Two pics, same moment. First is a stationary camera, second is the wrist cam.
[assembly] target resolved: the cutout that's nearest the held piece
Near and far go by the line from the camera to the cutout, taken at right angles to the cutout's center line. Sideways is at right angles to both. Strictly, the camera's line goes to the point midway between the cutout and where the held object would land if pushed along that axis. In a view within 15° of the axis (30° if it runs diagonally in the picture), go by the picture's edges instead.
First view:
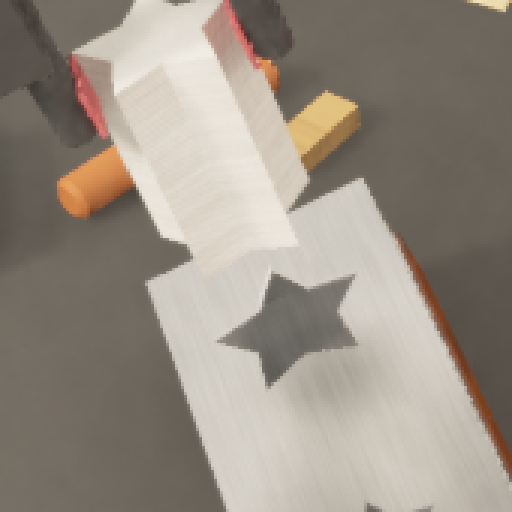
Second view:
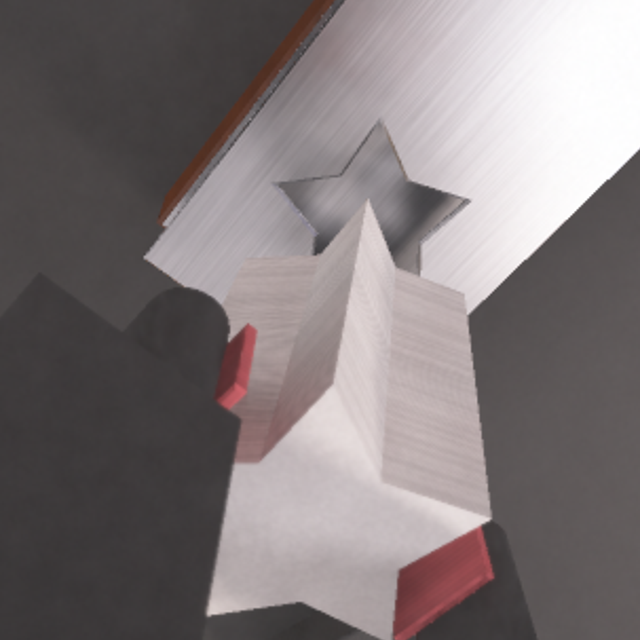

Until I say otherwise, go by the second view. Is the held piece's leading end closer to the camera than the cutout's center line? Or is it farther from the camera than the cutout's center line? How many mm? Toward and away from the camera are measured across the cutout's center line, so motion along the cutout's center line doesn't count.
Farther, 4.7 mm
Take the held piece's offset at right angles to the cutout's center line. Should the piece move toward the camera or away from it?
toward
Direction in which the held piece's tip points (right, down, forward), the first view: [0.23, 0.70, 0.68]
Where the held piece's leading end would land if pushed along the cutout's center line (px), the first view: (286, 303)
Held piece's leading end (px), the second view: (350, 307)
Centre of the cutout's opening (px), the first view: (292, 322)
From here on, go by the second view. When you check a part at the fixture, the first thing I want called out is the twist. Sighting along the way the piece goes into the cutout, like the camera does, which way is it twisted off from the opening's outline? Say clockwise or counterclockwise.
clockwise
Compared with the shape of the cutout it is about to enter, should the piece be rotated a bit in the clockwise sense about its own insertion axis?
No
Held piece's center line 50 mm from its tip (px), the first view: (172, 77)
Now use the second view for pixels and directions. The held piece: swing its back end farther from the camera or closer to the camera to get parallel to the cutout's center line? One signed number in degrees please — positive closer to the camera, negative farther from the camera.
1
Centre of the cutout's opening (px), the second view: (370, 223)
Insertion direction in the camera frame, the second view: [-0.05, -0.51, 0.86]
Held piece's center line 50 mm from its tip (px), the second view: (322, 468)
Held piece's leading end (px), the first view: (240, 223)
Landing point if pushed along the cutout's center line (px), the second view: (346, 245)
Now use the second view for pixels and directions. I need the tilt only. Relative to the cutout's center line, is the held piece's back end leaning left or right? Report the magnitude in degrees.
Left, 6 degrees
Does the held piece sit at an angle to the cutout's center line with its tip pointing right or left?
Right
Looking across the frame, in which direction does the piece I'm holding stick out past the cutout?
To the left.
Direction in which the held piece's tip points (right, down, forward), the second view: [0.05, -0.53, 0.85]
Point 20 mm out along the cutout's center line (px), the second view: (374, 255)
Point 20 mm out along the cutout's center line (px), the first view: (265, 275)
